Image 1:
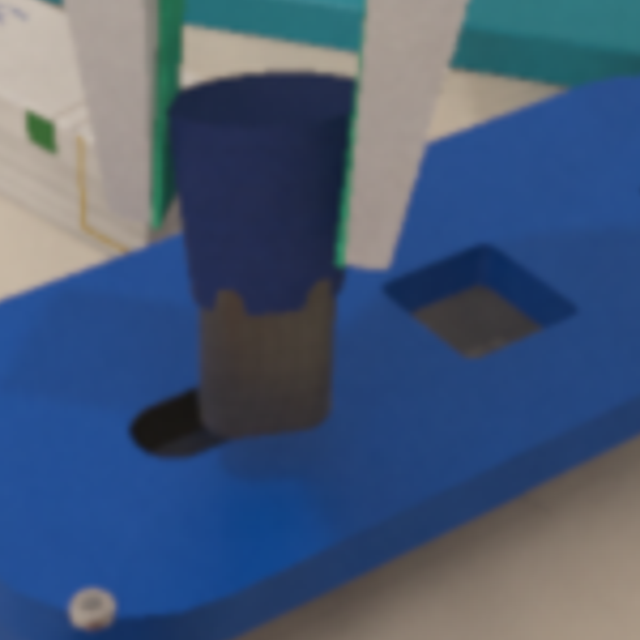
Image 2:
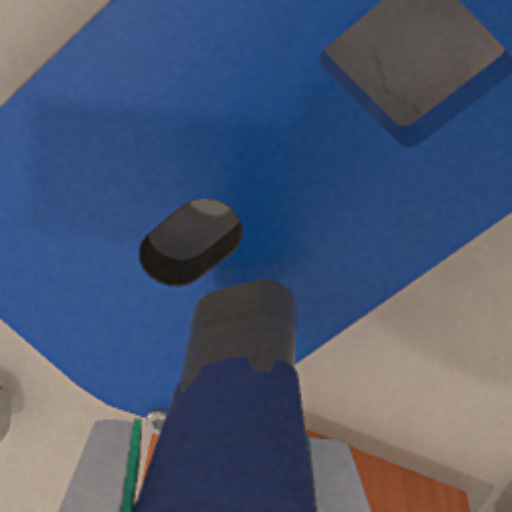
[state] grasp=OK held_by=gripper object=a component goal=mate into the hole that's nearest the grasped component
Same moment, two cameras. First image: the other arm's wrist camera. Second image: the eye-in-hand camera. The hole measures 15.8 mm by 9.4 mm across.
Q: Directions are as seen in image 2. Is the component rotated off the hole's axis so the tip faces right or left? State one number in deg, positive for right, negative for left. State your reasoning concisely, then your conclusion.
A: Tip at [244, 307]
30 mm back along its center line: [224, 482]
If it were straight, that would be at [227, 487]
The difference has a component of 4.3 px left
At about 9.83 px/mm, that's 4.3 / 9.83 = 0.4 mm
Its tail end leans asin(0.4 / 30) = 1° that way, so its tip points right
So: 1

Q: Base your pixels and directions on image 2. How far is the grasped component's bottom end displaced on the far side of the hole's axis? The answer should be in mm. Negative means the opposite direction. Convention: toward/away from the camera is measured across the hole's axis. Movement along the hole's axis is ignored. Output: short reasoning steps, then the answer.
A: Image 2: tip at [244, 307], hole at [189, 243]
Image 1: tip at [265, 413], hole at [200, 418]
Let g be the gap along the axis, d the offset away from image 2's camera, and s the offset to the right in image 2
s ≈ 8.5 mm
In image 2 it looks 6.6 mm out along the axis: 0.55 g + 0.83 d - 0.05 s = 6.6
In image 1 it looks 0.5 mm out along the axis: 0.77 g - 0.61 d - 0.19 s = 0.5
Solving: g = 6.2 mm, d = 4.4 mm
So: 4.4

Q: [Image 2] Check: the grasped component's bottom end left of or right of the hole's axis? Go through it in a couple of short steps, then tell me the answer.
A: Tip at [244, 307], hole at [189, 243]
Gap along the axis ≈ 6.2 mm
Pushed straight in, it lands at [247, 280]
Its miss has a component of 62.4 px right
Scale that way ≈ 7.31 px/mm
Offset = 62.4 / 7.31 = 8.5 mm
So: Right

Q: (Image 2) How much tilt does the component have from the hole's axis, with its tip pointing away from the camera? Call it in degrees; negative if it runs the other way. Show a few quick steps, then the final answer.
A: If it were straight, the component would be seen about 37° from end-on
It's seen about 35° from end-on
Its tail end leans 37 - 35 = 2° towards the camera, so its tip points away from the camera
So: 2

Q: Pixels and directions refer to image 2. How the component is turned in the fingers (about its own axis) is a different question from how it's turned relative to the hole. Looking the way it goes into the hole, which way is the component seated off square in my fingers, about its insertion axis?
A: Counterclockwise

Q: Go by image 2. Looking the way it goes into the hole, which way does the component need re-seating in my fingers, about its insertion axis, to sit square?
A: Clockwise

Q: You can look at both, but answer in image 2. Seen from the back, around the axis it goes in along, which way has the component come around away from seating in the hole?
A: Clockwise

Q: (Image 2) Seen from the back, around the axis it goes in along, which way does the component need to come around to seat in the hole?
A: Counterclockwise
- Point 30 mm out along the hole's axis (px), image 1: [200, 183]
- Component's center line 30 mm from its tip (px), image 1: [269, 163]
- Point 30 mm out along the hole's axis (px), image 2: [158, 397]
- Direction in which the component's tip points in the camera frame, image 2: [0.14, -0.33, 0.93]
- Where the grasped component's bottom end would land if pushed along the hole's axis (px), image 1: [264, 459]
